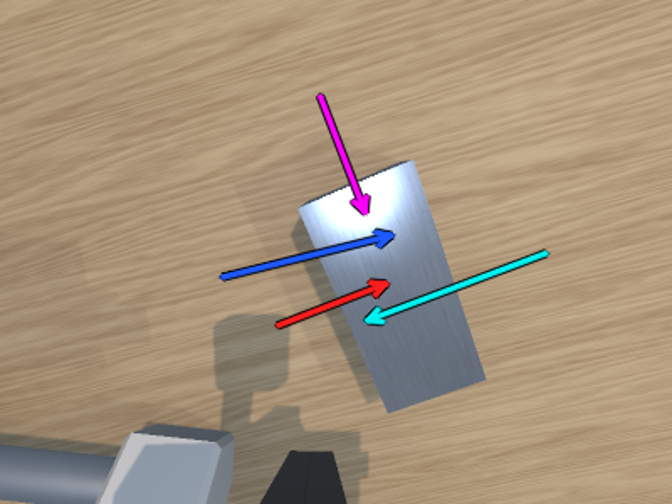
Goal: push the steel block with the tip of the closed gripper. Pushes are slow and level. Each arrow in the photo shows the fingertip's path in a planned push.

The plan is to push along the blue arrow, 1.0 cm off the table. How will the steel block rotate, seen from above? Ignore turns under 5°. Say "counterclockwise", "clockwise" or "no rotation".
clockwise
